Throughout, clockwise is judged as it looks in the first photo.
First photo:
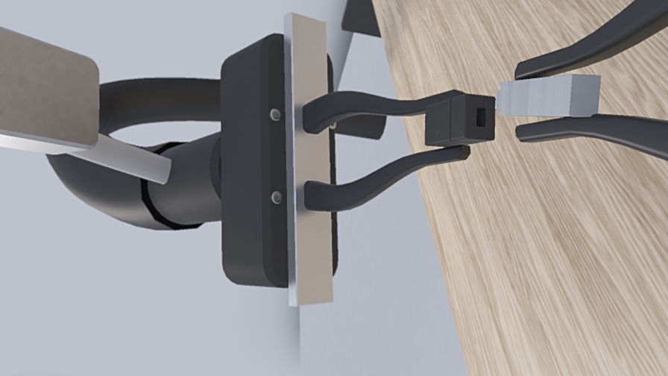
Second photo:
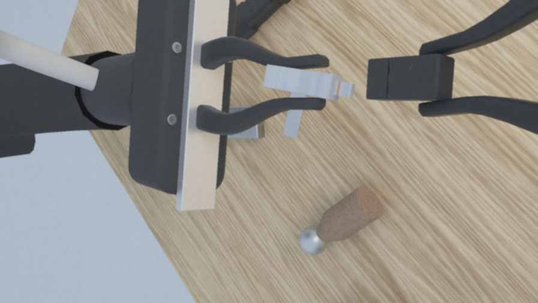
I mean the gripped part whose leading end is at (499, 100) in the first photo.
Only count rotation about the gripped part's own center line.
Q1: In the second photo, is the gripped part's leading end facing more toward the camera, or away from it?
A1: toward
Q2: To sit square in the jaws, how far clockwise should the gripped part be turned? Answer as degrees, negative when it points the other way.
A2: -1
